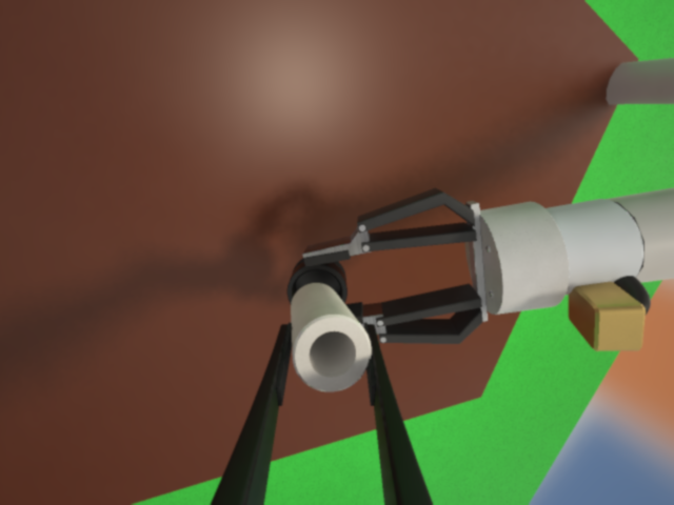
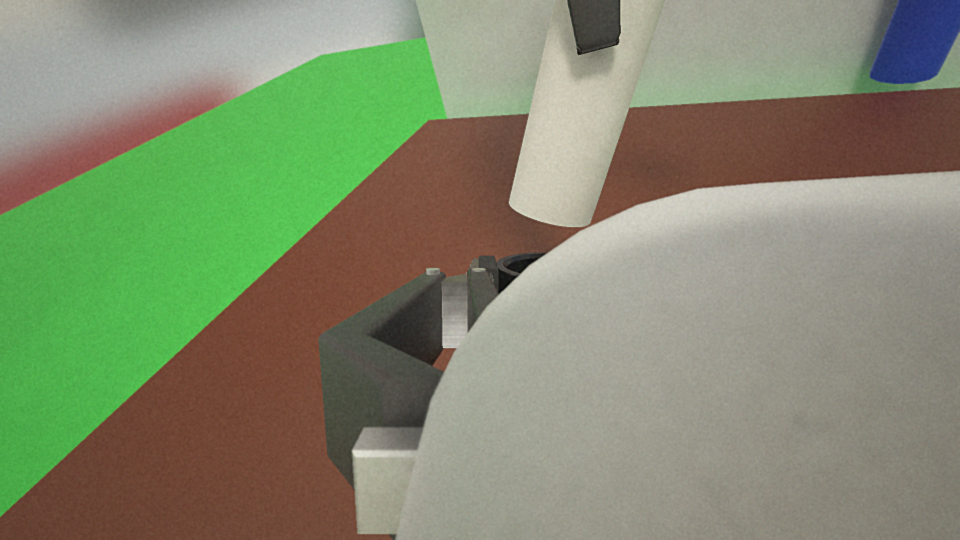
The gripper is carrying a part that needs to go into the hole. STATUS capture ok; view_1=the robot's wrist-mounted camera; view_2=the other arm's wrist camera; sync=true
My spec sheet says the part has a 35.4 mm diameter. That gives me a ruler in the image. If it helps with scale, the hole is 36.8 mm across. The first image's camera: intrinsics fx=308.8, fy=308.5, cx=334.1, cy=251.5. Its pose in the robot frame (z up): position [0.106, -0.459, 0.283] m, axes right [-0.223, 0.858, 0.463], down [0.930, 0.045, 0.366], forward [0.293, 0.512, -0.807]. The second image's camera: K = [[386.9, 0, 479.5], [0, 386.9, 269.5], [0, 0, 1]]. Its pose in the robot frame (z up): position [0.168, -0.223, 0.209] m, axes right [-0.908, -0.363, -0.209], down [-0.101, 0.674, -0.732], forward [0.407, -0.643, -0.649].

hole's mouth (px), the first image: [317, 293]
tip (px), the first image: [315, 307]
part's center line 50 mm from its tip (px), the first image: [323, 329]
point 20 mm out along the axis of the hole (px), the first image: [315, 304]
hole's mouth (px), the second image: [548, 263]
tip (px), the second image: [549, 210]
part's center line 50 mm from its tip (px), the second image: [585, 82]
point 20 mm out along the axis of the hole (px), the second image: [550, 218]
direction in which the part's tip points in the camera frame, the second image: [-0.19, 0.88, 0.44]
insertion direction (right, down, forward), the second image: [0.01, 0.96, 0.27]
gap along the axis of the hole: 23.4 mm
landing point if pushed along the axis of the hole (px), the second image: [547, 264]
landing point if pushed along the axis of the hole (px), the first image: [317, 293]
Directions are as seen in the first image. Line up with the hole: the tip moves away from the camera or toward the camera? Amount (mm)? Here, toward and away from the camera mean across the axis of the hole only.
toward, 0.3 mm
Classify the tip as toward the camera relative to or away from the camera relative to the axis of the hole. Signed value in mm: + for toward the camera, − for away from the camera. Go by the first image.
-0.3
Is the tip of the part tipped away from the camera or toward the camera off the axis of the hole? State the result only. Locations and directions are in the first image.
away
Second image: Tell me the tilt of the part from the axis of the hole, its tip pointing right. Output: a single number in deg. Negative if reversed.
-13
